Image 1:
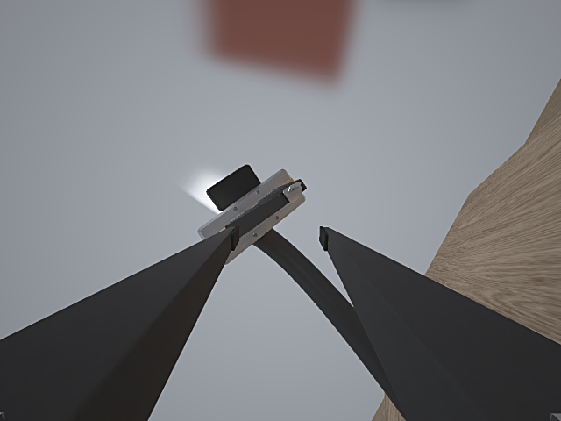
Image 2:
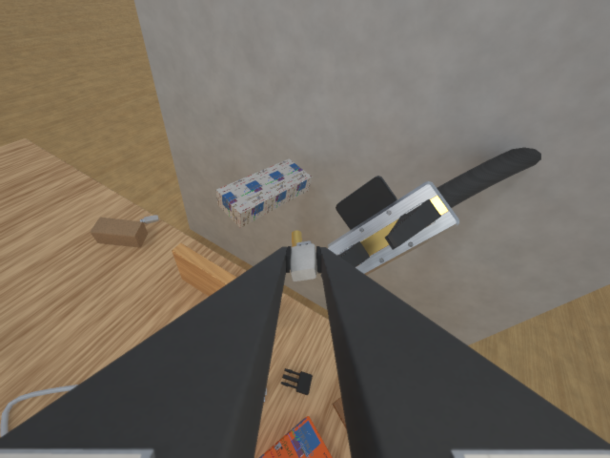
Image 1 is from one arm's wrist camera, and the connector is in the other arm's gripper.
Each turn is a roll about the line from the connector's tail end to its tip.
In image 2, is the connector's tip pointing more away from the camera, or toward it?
Away

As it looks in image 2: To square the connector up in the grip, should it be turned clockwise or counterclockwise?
Clockwise
